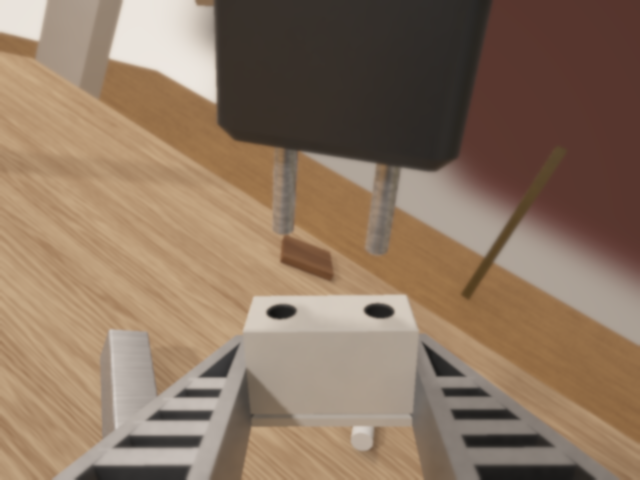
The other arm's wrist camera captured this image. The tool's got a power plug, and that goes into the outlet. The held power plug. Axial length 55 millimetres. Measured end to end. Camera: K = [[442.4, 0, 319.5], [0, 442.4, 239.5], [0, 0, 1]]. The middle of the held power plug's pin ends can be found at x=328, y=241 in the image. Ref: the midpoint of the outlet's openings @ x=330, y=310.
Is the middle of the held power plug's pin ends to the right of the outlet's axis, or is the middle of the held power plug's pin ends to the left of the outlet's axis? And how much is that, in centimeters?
Left, 0.02 cm
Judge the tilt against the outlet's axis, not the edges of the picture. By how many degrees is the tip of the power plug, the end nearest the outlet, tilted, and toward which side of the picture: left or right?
5° to the left
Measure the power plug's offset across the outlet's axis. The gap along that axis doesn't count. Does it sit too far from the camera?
Yes.
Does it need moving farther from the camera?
No.
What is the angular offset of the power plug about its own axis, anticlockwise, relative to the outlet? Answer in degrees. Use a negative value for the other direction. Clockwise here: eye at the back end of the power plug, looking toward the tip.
-17
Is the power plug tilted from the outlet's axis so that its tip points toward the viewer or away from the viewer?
Away
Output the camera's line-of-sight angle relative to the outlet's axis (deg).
59°
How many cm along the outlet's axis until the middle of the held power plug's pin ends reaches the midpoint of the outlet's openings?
1.26 cm
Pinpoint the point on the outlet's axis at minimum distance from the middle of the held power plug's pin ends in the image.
x=329, y=251
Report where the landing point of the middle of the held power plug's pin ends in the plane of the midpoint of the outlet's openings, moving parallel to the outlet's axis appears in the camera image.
x=328, y=298
